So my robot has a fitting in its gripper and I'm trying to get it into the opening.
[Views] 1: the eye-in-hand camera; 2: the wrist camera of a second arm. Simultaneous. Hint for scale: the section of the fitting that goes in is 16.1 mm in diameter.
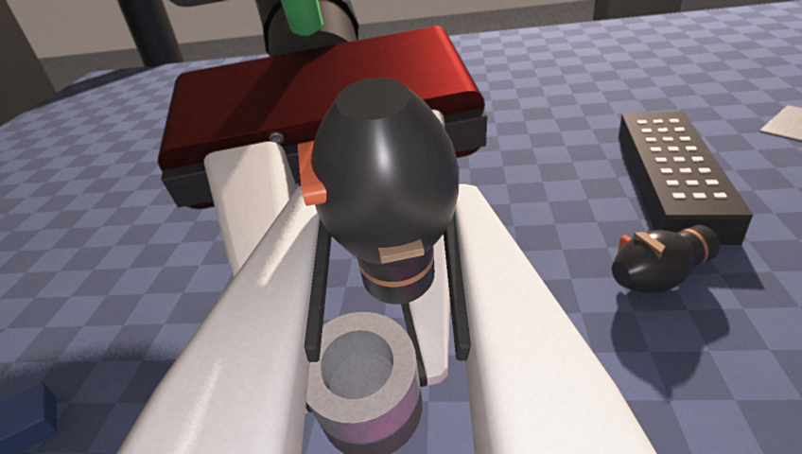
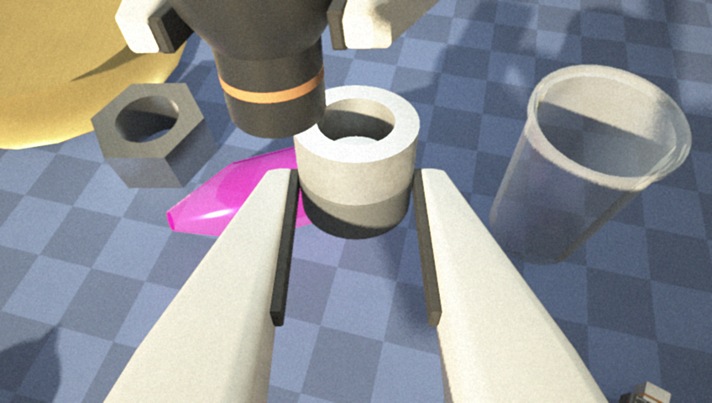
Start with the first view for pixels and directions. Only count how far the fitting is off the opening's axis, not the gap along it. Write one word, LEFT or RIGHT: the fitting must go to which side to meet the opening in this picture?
LEFT
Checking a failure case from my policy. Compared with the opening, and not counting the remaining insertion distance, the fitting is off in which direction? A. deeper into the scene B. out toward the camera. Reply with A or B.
A
